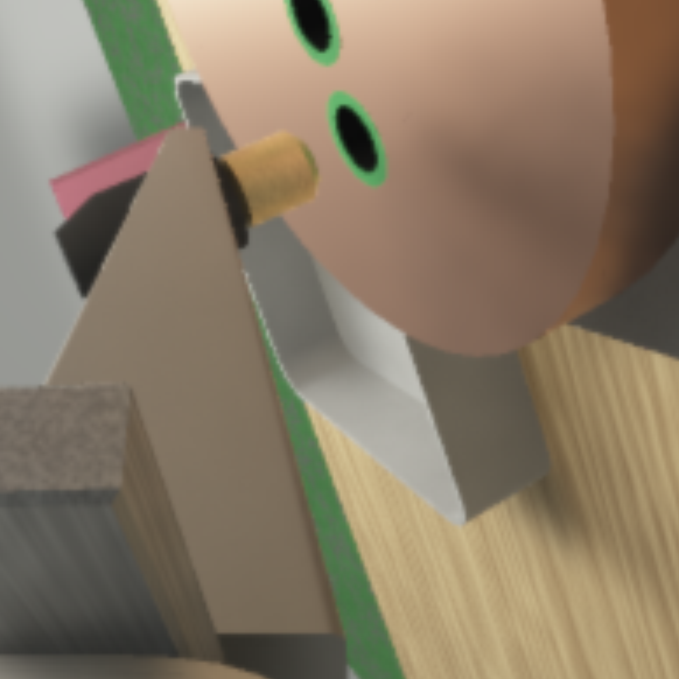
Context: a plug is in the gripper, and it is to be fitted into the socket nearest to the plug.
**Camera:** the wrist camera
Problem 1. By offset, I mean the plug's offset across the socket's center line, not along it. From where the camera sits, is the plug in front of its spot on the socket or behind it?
in front
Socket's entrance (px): (356, 139)
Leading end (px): (306, 161)
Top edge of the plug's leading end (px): (295, 137)
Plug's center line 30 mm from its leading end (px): (125, 240)
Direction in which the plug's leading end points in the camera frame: [0.90, -0.38, 0.20]
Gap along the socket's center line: 1.1 cm
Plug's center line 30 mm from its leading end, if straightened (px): (128, 244)
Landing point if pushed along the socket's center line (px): (367, 133)
